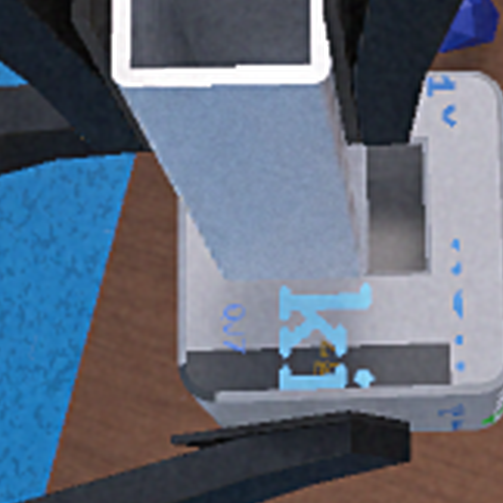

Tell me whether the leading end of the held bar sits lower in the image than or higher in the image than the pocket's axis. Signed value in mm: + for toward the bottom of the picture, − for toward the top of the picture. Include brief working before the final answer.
Tip at (293, 207), pocket at (358, 207)
Gap along the axis ≈ 28.9 mm
Pushed straight in, it lands at (310, 257)
Its miss has a component of 50.5 px toward the bottom of the picture
Scale that way ≈ 6.34 px/mm
Offset = 50.5 / 6.34 = 8.0 mm
Answer: 8.0

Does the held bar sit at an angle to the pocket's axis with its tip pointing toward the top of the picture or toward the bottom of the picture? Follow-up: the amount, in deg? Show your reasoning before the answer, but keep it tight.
Tip at (293, 207)
50 mm back along its center line: (254, 84)
If it were straight, that would be at (252, 87)
The difference has a component of 3.1 px toward the top of the picture
At about 8.77 px/mm, that's 3.1 / 8.77 = 0.4 mm
Its tail end leans asin(0.4 / 50) = 0° that way
Answer: 0°

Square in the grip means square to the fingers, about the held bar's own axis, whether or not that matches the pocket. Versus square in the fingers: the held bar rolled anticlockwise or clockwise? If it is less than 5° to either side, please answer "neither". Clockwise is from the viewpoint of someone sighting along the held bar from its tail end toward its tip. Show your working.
Across its tip, its midline runs from (220, 209) to (367, 206)
Square in the fingers, that would run from (220, 209) to (367, 206)
So it's rolled about 0°
Answer: neither

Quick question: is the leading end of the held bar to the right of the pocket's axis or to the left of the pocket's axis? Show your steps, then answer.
Tip at (293, 207), pocket at (358, 207)
Gap along the axis ≈ 28.9 mm
Pushed straight in, it lands at (310, 257)
Its miss has a component of 46.8 px to the left
Scale that way ≈ 6.54 px/mm
Offset = 46.8 / 6.54 = 7.2 mm
Answer: left
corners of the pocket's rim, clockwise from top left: (291, 145), (422, 141), (426, 269), (293, 273)
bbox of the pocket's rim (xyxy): [291, 141, 426, 273]
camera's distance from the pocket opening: 27.1 cm
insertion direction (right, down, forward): [-0.01, 0.21, 0.98]
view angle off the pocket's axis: 15°
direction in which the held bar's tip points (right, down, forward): [-0.01, 0.21, 0.98]
